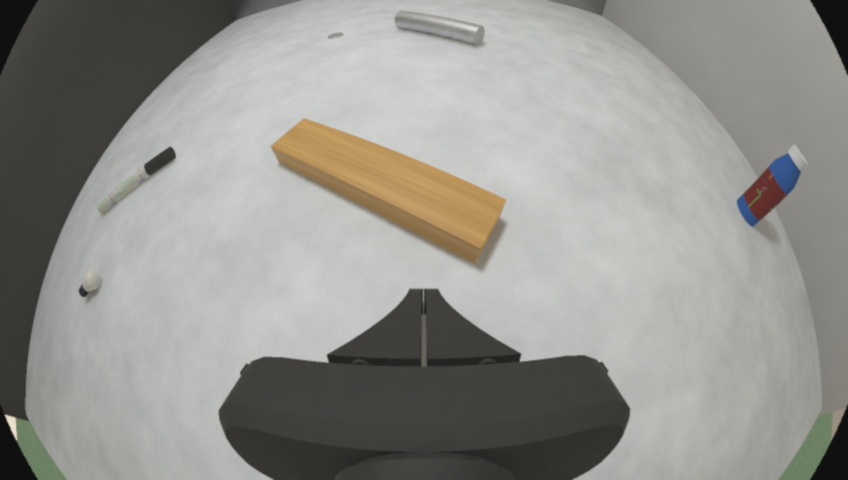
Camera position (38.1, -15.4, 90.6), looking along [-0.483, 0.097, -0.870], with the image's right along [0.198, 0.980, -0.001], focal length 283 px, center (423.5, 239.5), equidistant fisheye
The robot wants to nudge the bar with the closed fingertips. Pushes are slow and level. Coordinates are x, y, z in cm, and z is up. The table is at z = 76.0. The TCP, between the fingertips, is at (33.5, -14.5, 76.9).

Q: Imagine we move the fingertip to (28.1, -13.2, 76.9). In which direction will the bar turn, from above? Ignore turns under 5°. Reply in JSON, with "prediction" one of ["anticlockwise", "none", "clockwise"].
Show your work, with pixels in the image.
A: The push goes from (423, 292) to (426, 203).
In the image, it goes mostly up.
The center of mass is at (371, 174).
The push's line passes right of the center of mass.
Pushing up, right of the center of mass, turns it counterclockwise.
Answer: {"prediction": "anticlockwise"}

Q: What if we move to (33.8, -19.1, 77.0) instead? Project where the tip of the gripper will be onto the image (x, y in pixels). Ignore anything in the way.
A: (336, 311)
